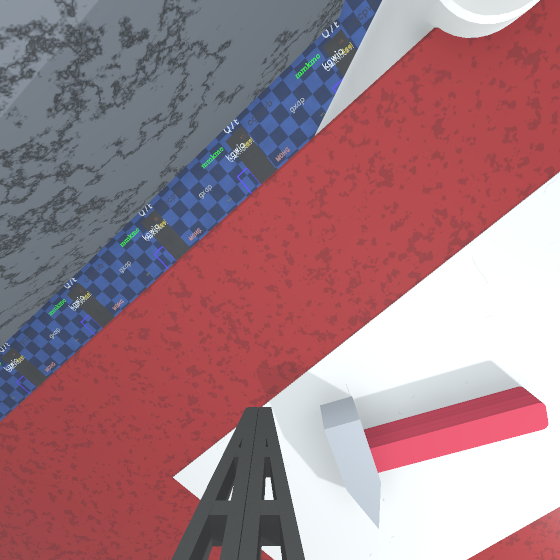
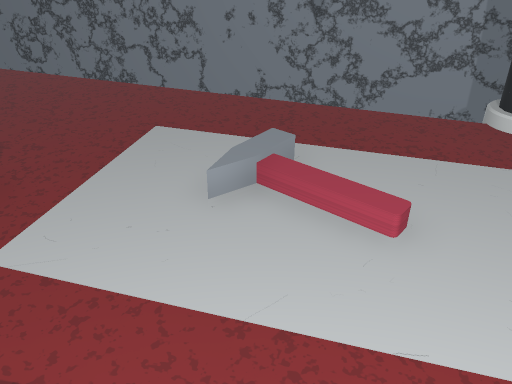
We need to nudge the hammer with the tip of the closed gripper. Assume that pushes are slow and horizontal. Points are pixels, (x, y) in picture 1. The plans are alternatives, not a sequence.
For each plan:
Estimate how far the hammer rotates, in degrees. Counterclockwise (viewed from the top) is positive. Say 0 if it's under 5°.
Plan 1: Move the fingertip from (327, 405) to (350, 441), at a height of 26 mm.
0
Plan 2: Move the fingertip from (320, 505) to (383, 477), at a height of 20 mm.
31
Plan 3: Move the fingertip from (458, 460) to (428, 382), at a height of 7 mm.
41
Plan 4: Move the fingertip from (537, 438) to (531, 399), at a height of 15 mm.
11
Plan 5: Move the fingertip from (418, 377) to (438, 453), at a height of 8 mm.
-30
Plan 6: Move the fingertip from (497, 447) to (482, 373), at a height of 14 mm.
29
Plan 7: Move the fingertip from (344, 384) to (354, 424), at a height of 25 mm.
0
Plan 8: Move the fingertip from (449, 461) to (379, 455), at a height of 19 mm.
16
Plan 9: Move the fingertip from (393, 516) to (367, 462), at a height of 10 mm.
-12
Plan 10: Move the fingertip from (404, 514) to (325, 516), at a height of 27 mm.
-37
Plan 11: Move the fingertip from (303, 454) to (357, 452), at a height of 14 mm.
0
